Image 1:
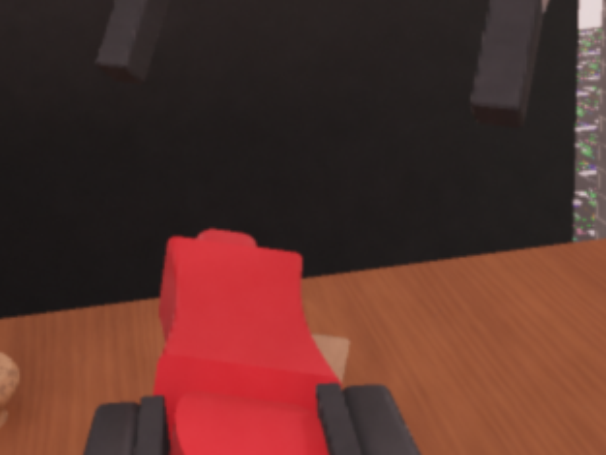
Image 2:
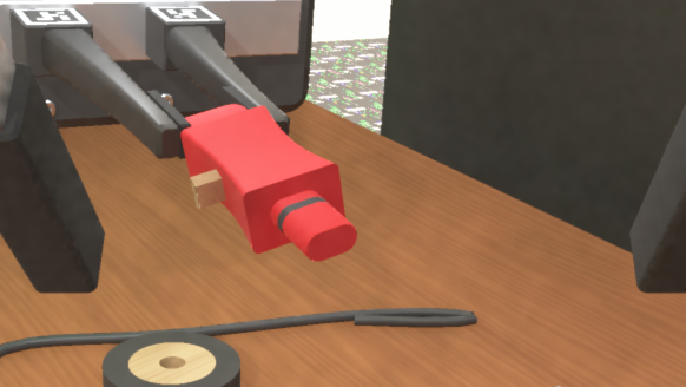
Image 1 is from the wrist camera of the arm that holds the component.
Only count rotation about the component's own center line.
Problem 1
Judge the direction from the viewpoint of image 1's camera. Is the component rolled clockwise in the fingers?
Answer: yes
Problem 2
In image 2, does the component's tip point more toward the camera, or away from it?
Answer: toward
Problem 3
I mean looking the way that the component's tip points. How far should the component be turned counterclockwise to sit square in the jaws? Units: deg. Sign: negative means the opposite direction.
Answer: 13.3
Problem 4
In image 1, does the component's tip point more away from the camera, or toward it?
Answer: away
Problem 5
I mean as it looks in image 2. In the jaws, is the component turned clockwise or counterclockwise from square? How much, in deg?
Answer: counterclockwise, 13.3 deg
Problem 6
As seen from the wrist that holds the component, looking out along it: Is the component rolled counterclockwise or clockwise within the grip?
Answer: clockwise
